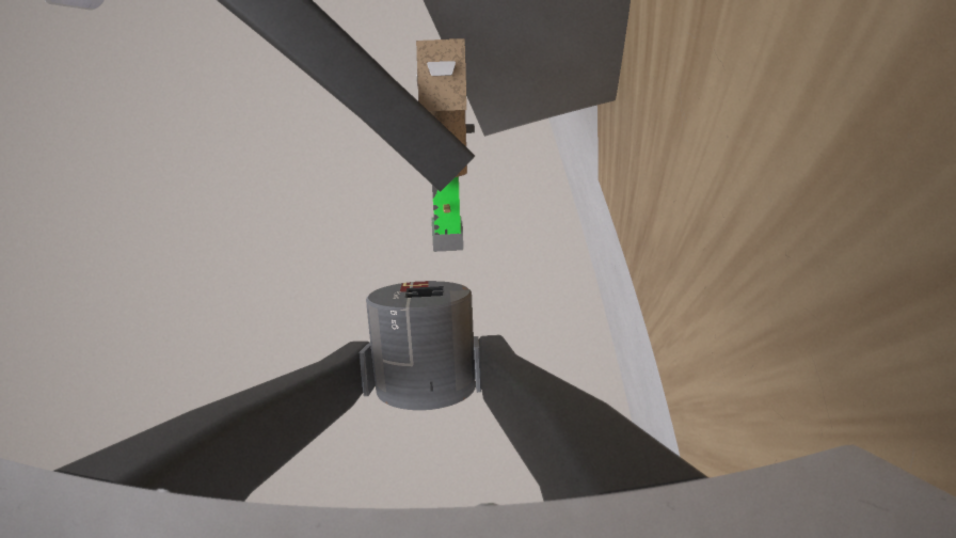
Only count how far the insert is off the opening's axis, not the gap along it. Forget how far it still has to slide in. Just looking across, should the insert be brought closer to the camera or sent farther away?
closer
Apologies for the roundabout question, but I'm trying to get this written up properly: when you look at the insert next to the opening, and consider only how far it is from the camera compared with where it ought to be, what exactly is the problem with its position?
It's too far from the camera
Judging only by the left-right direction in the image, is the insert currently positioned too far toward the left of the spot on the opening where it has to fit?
No
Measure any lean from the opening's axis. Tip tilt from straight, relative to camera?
7° away from the camera.
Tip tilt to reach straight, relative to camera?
7° toward the camera.
